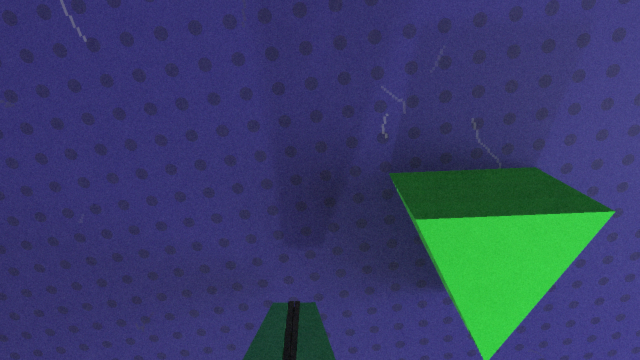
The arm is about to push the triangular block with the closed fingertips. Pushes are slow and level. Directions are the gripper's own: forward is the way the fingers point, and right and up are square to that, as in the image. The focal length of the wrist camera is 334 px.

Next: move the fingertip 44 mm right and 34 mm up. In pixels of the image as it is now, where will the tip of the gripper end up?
[456, 210]

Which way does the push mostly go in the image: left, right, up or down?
right

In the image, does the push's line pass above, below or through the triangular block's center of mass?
Above it

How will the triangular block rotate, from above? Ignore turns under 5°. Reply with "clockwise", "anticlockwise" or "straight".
clockwise

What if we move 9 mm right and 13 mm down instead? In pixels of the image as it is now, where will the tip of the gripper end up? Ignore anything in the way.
[325, 343]
